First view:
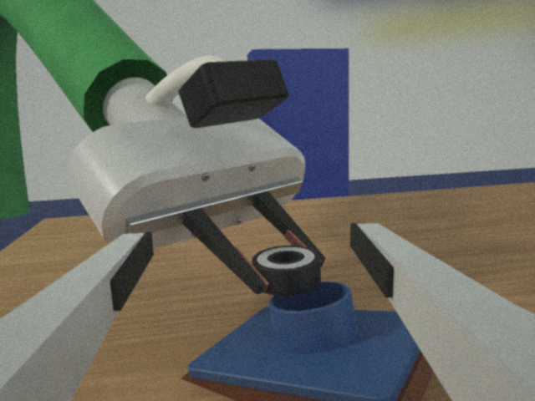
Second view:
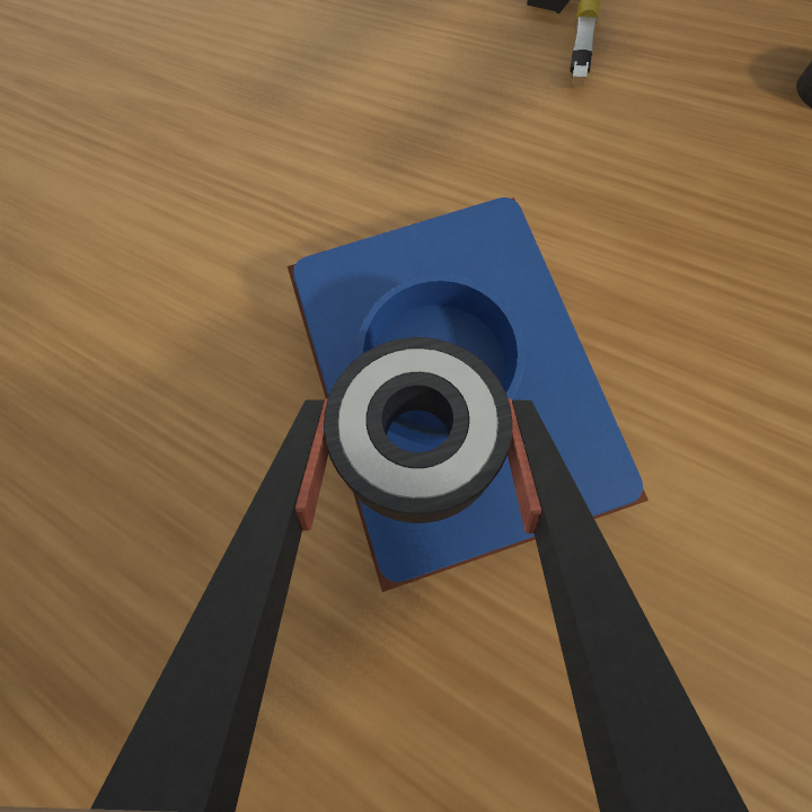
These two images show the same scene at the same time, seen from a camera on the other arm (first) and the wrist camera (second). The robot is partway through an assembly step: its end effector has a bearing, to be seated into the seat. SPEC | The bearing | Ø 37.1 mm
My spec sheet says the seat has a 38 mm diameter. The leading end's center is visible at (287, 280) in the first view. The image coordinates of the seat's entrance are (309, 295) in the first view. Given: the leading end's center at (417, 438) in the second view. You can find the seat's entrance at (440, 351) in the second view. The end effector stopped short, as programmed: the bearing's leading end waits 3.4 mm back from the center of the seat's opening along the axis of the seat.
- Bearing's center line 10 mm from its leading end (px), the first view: (286, 263)
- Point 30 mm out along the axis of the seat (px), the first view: (298, 237)
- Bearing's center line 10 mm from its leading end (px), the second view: (417, 423)
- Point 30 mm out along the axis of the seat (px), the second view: (450, 292)
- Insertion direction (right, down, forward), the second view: [0.02, 0.21, 0.98]
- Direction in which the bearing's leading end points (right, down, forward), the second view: [0.03, 0.38, 0.92]
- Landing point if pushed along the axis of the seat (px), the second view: (417, 440)
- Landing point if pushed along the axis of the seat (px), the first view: (288, 286)
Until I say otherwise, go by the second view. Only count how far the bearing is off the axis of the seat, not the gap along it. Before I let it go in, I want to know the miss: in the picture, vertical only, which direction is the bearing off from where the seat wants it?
Down
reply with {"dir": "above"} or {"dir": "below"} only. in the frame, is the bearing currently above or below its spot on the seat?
{"dir": "below"}
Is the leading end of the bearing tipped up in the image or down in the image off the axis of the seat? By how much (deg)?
Down, 10.2°
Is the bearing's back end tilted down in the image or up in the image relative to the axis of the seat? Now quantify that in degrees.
Up, 10.2°
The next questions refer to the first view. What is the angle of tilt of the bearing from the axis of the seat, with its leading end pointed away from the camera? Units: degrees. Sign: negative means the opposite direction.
7.7
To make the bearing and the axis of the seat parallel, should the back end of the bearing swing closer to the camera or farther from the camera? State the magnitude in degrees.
Farther, 7.7°
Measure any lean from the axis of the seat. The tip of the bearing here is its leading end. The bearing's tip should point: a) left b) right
b
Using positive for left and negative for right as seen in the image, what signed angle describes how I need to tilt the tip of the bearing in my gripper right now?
-6.7°
